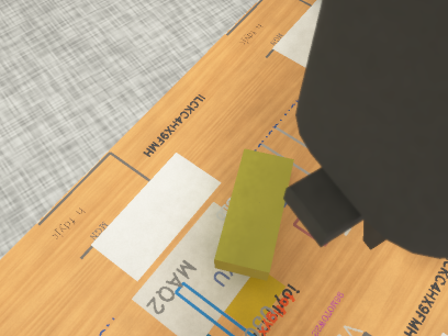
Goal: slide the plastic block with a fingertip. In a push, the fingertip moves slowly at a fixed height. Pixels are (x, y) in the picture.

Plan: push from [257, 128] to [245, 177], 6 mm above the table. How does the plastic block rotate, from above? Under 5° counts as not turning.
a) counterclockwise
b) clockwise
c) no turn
a
